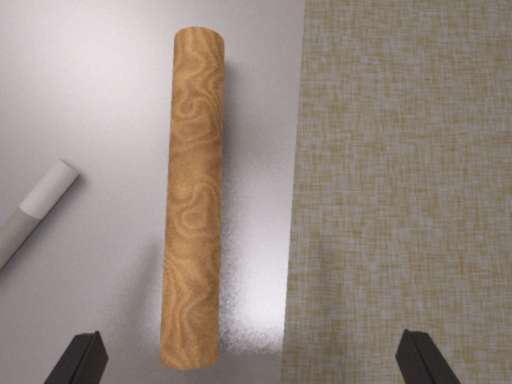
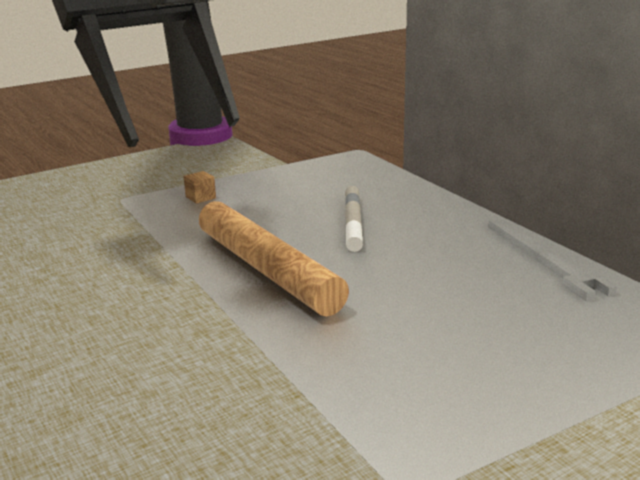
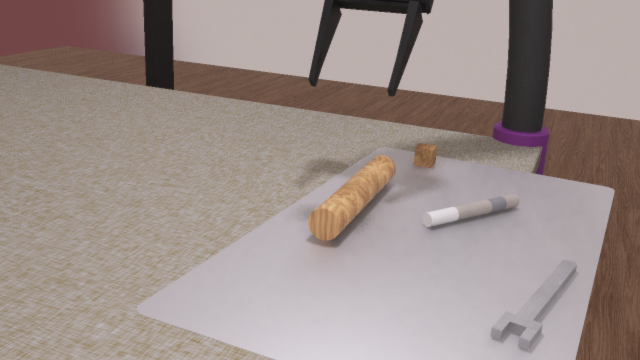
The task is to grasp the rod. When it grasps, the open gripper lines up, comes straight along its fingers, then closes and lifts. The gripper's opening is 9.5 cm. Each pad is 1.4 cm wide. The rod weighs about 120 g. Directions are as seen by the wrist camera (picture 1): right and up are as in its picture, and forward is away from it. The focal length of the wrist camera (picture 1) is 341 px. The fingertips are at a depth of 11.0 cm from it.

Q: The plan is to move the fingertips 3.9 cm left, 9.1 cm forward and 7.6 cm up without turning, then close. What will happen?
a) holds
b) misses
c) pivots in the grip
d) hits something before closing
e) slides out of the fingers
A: b
